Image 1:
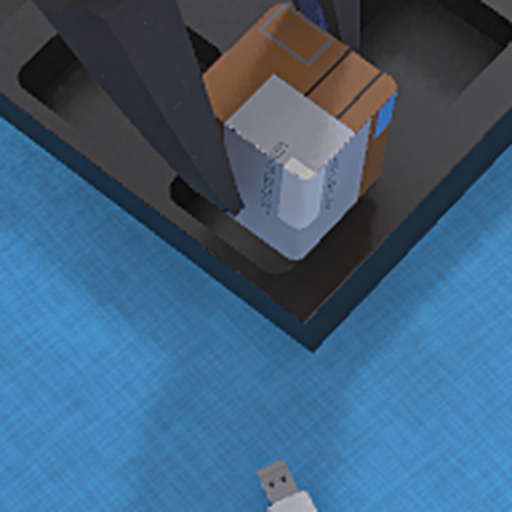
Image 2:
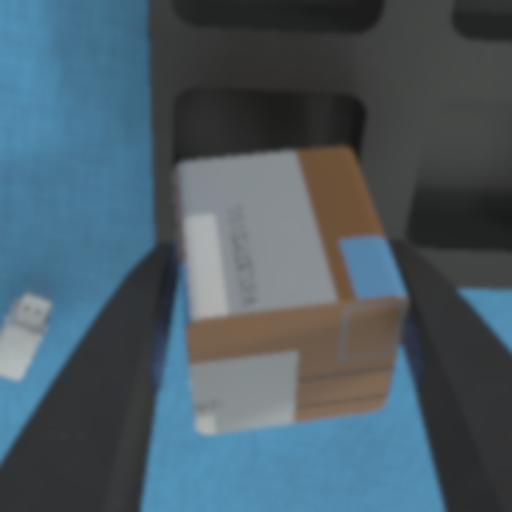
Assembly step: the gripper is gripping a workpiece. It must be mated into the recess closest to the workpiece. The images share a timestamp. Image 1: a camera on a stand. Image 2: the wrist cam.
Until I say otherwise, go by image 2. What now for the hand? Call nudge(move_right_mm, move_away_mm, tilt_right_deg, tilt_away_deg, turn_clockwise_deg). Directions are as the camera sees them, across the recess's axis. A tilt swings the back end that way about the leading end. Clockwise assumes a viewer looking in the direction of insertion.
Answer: nudge(0.7, -6.0, -8, -8, 4)
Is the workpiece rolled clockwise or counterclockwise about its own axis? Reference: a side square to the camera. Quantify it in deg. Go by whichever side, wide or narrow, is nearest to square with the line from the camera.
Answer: Clockwise, 8°
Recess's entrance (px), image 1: (273, 181)
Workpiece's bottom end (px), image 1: (284, 174)
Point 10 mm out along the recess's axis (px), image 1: (268, 162)
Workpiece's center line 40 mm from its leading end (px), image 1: (293, 91)
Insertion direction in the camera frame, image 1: [0.03, 0.37, 0.93]
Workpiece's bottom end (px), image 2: (263, 217)
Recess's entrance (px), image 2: (265, 171)
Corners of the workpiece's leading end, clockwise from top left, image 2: (171, 162), (354, 144), (341, 262), (184, 281)
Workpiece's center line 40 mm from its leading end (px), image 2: (295, 367)
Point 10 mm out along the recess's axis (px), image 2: (266, 196)
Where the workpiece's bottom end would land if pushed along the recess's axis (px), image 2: (263, 191)
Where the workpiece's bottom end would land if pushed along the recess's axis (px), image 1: (289, 193)
